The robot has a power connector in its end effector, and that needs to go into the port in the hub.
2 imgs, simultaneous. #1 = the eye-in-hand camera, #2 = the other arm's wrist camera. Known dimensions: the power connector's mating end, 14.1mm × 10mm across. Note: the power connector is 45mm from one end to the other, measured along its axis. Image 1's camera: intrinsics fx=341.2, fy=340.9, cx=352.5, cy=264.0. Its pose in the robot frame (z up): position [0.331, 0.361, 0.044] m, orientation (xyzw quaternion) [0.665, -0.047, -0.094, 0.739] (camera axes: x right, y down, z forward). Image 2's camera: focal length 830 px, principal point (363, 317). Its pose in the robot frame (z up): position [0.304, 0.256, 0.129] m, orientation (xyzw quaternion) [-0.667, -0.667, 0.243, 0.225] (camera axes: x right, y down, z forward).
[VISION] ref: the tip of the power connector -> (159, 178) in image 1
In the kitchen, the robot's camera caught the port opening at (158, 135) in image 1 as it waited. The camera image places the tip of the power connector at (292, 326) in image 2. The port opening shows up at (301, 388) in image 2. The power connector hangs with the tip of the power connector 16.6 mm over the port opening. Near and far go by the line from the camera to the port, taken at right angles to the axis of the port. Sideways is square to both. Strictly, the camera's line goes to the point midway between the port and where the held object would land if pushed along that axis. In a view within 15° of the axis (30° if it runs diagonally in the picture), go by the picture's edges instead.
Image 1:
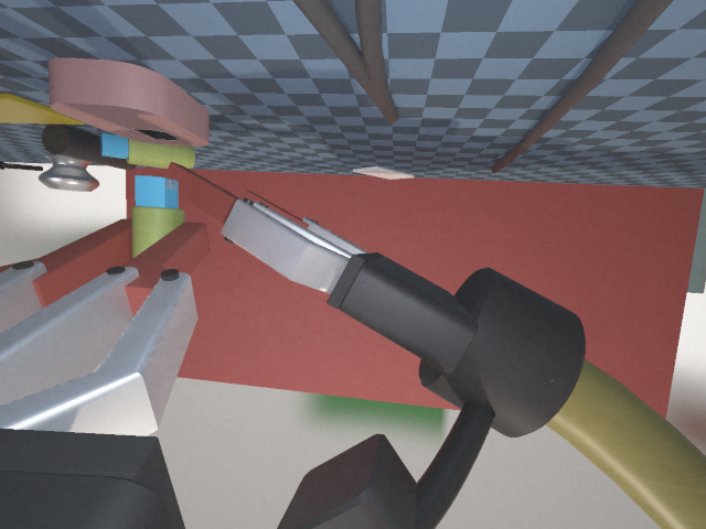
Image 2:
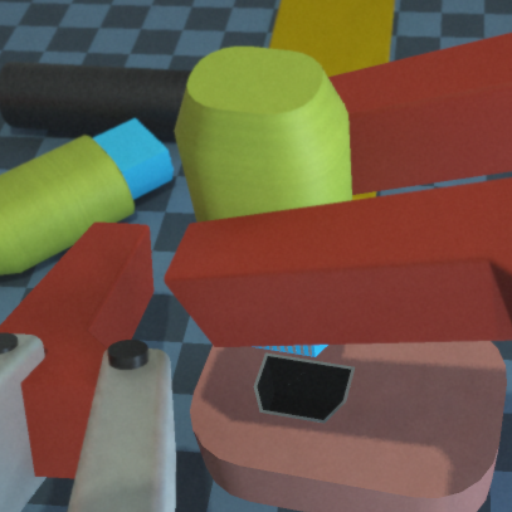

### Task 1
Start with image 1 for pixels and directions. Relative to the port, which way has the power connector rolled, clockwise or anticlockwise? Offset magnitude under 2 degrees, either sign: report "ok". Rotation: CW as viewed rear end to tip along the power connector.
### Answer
ok

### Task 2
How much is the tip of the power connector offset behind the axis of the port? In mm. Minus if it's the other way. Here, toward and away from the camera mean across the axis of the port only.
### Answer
0
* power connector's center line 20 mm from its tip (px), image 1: (159, 229)
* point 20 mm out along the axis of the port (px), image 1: (159, 187)
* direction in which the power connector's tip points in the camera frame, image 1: [0.06, -0.99, -0.11]
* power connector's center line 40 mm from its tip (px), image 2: (260, 112)
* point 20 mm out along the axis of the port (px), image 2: (290, 313)
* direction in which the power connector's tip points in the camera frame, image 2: [0.02, 0.62, 0.78]
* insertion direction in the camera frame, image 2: [0.02, 0.62, 0.78]
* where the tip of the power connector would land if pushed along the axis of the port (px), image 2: (300, 387)
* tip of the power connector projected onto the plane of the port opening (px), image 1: (158, 135)

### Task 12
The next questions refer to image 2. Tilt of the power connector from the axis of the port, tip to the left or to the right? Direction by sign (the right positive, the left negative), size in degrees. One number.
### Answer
0
